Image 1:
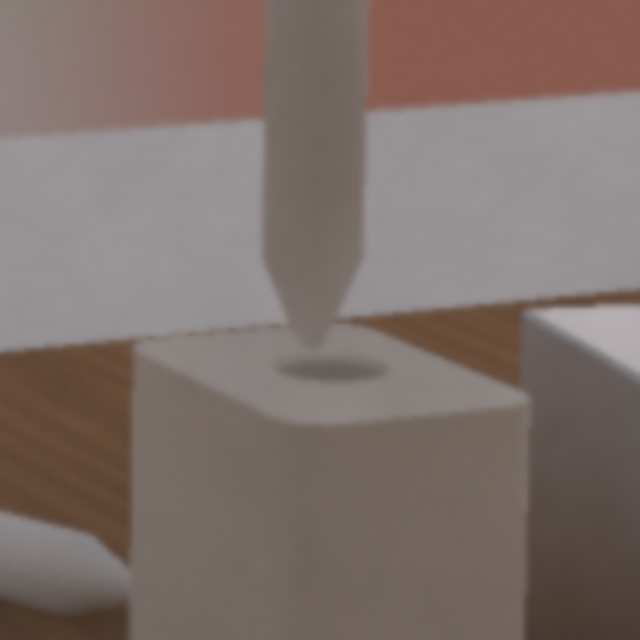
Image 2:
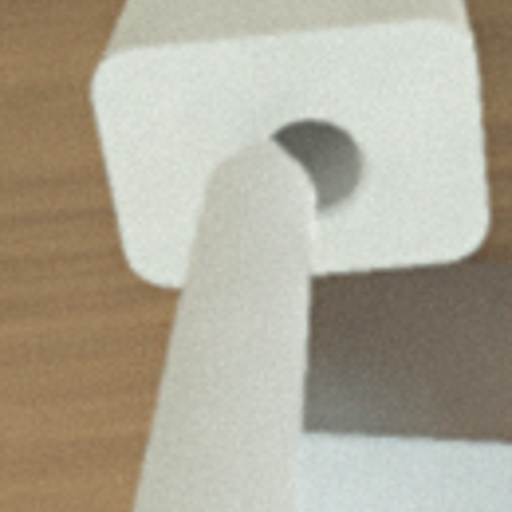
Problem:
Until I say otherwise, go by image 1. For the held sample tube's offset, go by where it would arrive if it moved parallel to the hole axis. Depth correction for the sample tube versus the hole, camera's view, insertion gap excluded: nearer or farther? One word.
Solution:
farther
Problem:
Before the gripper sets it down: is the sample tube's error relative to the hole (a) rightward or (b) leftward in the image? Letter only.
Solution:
b
